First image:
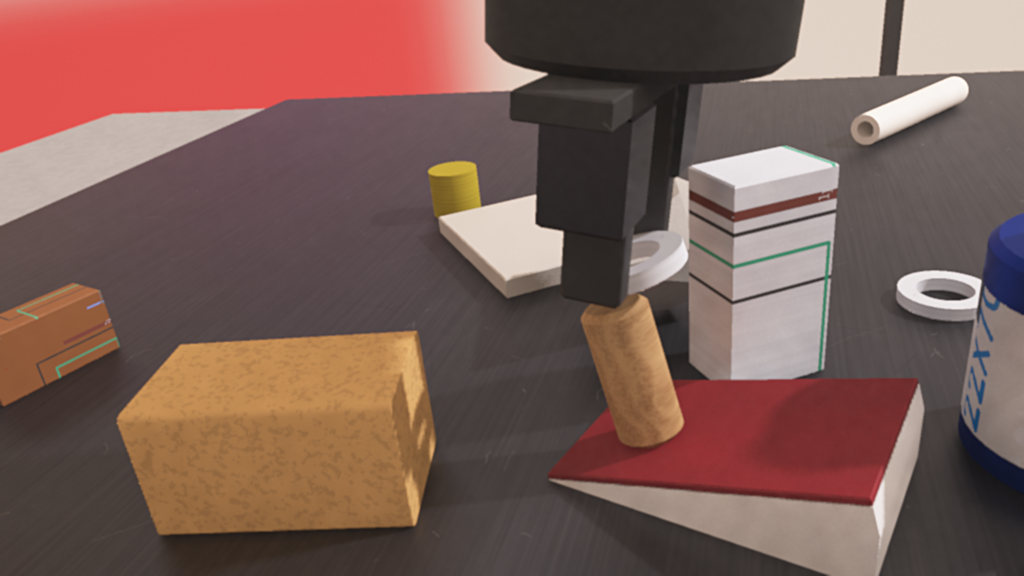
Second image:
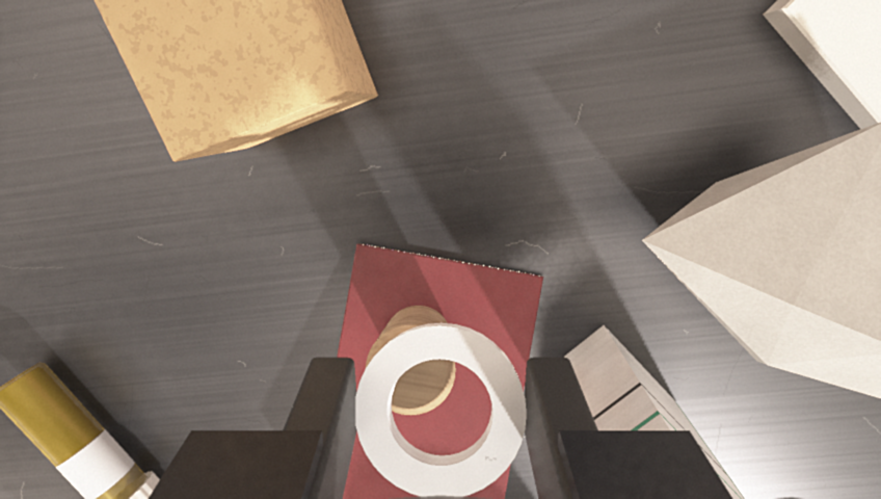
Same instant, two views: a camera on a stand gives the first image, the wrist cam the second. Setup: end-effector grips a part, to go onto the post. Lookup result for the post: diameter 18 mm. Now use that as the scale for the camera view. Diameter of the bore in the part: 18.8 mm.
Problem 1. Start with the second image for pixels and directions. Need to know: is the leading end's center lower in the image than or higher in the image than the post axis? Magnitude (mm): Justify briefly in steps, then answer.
Leading end at [441, 404], post at [409, 372]
Gap along the axis ≈ 5.3 mm
Pushed straight on, it lands at [441, 396]
Its miss has a component of 24.4 px down in the image
Scale that way ≈ 5.1 px/mm
Offset = 24.4 / 5.1 = 4.8 mm
=> lower, 4.8 mm
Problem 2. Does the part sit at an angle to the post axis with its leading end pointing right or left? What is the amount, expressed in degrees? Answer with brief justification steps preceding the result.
Leading end at [441, 404]
10 mm back along its center line: [437, 421]
If it were straight, that would be at [441, 422]
The difference has a component of 3.7 px left
At about 5.99 px/mm, that's 3.7 / 5.99 = 0.6 mm
Its back end leans asin(0.6 / 10) = 3° that way, so its leading end points right
=> right, 3°
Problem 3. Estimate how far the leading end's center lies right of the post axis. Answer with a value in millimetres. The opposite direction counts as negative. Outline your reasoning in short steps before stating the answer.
Leading end at [441, 404], post at [409, 372]
Gap along the axis ≈ 5.3 mm
Pushed straight on, it lands at [441, 396]
Its miss has a component of 31.4 px right
Scale that way ≈ 5.1 px/mm
Offset = 31.4 / 5.1 = 6.2 mm
=> 6.2
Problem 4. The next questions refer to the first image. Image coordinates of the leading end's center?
[630, 272]
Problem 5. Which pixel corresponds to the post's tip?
[612, 303]
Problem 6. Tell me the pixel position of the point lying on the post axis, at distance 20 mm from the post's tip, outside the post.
[589, 231]
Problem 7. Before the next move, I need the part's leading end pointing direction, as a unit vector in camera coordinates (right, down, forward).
[0.36, 0.88, 0.30]
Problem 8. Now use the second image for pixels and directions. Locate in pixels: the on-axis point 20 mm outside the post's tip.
[402, 402]
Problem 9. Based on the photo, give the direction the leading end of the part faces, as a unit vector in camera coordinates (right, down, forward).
[0.06, 0.02, 1.00]
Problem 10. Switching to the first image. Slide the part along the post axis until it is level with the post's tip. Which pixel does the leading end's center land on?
[636, 291]
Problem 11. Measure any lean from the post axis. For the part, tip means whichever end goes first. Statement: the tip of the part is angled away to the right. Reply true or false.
true
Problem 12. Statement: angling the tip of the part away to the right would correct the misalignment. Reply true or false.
false
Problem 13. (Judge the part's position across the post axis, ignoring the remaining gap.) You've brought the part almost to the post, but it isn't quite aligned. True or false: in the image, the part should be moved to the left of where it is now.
True
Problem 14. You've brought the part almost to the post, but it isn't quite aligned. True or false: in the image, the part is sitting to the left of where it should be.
False
